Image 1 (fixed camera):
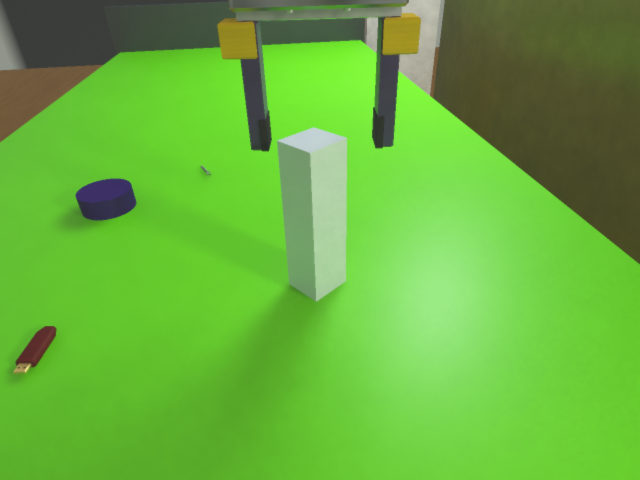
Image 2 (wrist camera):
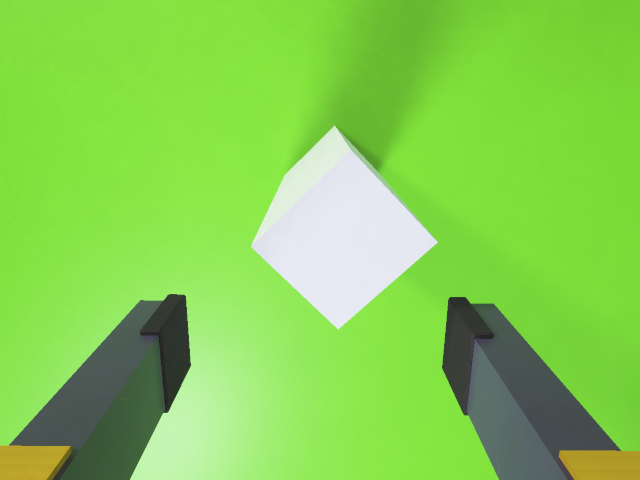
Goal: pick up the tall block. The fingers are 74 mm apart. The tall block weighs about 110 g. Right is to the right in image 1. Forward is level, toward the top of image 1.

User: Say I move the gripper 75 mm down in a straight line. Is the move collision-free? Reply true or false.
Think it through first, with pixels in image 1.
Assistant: Path of the gripper's tip: [322, 144] to [324, 231]
Height above the table: 102 mm to 28 mm
After 67 mm, the body of the gripper hits the tall block at [313, 127].
Answer: false
